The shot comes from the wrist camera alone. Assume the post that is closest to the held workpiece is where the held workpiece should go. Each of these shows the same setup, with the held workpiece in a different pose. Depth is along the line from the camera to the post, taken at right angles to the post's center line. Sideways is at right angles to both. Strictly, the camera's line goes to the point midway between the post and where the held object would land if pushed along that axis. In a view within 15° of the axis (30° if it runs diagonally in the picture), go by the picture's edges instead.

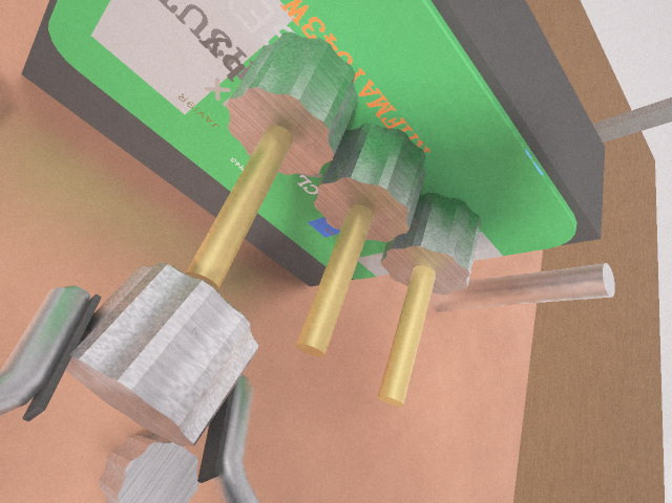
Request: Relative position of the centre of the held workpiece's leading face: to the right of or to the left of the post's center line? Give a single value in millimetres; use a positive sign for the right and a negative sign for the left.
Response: 2.2

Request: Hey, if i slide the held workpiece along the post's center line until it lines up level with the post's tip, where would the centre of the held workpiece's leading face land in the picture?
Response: [210, 288]

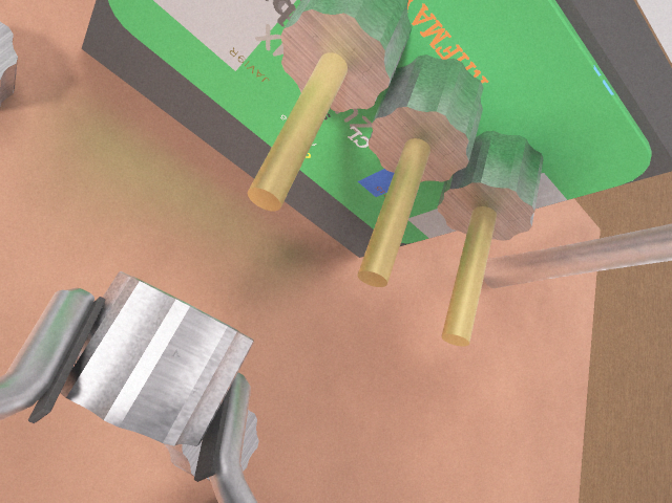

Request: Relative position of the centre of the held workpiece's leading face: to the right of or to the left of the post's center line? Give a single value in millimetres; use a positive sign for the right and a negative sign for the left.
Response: -3.1

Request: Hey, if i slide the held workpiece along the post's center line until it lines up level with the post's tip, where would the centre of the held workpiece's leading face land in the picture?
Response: [241, 211]

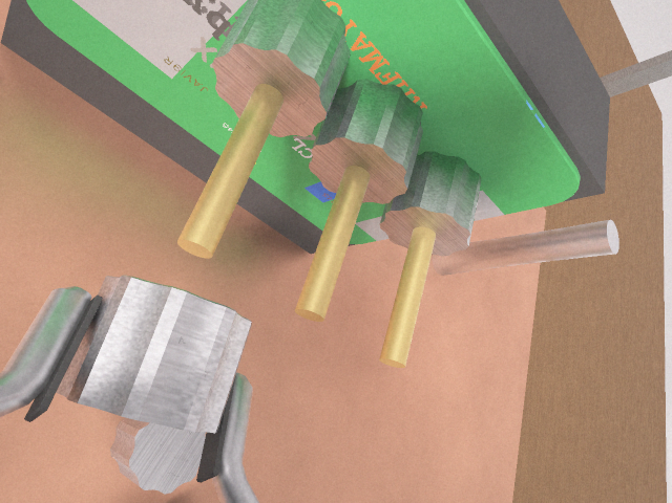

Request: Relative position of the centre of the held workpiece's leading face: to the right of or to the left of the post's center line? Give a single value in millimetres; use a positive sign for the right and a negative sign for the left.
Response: 2.1

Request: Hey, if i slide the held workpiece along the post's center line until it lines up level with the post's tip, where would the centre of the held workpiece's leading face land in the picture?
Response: [203, 256]

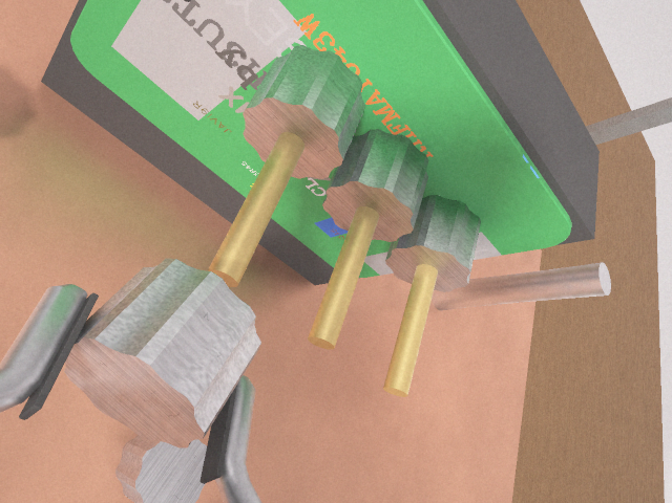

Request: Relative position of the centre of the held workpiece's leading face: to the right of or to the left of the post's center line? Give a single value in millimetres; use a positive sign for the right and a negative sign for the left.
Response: -1.0

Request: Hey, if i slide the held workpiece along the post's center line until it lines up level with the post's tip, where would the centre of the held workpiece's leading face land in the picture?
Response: [219, 274]

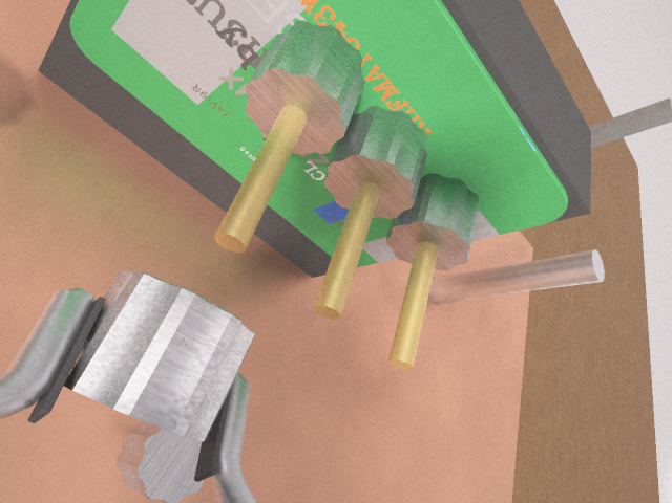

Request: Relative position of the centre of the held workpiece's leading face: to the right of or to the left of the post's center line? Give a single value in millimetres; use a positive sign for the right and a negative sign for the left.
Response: -1.7

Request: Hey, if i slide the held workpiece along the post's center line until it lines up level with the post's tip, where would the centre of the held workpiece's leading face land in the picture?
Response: [224, 236]

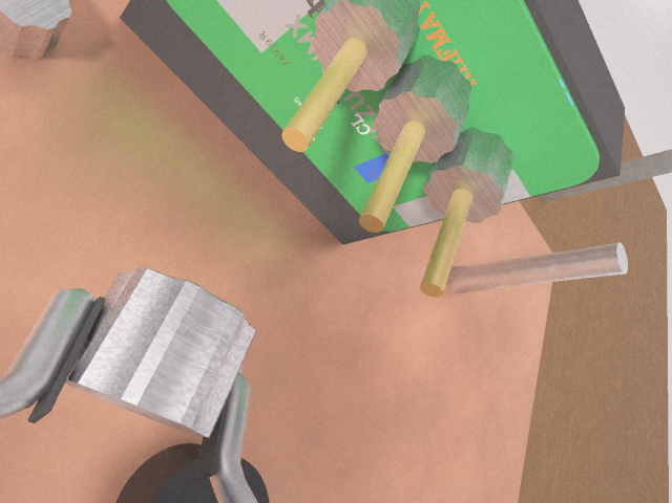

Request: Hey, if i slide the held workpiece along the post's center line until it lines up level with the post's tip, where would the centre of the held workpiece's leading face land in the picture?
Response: [293, 148]

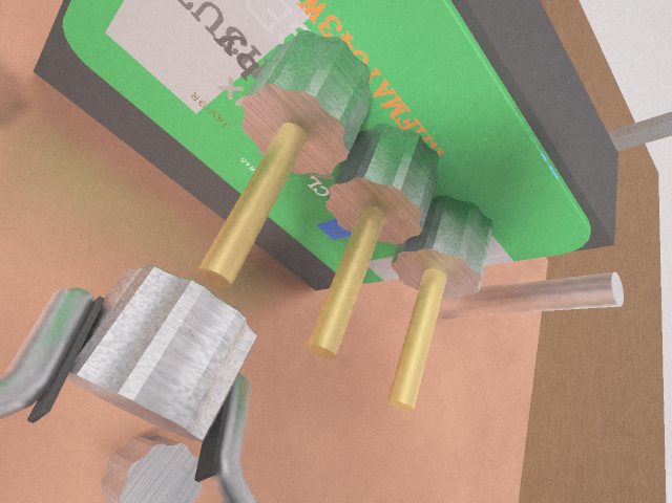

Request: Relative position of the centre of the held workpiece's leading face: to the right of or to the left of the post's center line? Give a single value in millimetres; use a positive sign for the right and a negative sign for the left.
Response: -1.0

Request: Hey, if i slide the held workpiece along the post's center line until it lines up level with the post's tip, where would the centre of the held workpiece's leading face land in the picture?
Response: [206, 281]

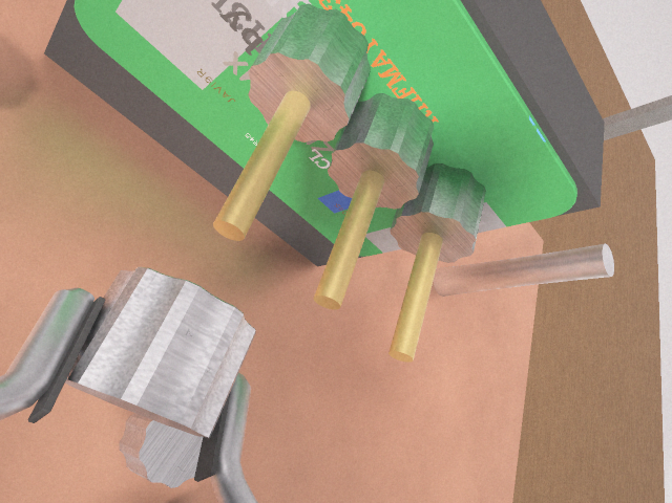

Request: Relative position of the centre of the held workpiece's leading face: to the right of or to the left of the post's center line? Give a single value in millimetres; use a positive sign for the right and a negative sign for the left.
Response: 0.0

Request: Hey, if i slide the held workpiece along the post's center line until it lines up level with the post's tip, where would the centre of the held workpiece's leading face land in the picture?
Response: [228, 231]
